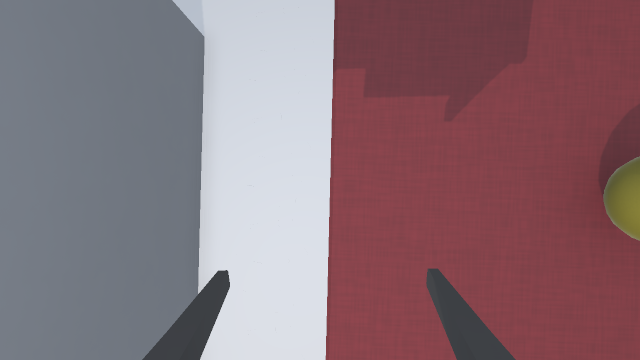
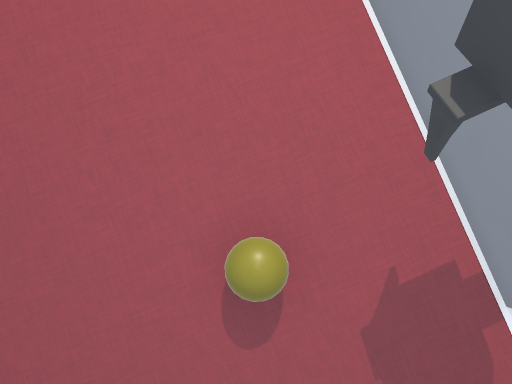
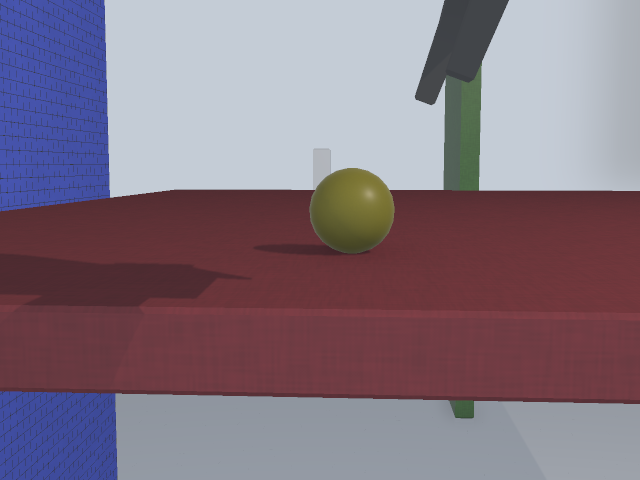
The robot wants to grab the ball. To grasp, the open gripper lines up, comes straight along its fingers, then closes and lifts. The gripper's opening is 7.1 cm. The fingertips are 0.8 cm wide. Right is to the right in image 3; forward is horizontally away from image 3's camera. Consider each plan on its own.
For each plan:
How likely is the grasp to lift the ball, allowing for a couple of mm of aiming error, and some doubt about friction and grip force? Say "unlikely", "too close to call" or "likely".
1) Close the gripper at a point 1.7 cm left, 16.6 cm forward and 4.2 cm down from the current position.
likely
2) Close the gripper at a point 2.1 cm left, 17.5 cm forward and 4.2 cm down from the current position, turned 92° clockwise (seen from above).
likely
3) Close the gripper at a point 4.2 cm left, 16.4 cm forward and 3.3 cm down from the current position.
unlikely
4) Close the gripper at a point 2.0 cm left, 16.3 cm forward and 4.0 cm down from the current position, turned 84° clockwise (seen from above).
too close to call
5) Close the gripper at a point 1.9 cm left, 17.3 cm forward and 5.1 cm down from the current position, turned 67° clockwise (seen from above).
likely
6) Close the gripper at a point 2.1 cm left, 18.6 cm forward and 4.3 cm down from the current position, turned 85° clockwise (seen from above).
unlikely
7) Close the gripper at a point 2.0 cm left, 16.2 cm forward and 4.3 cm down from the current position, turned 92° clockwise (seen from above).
likely
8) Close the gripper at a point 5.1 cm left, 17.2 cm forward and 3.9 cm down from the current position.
unlikely
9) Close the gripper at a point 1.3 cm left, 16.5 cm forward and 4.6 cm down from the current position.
likely
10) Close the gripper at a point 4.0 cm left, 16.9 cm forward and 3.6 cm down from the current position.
unlikely
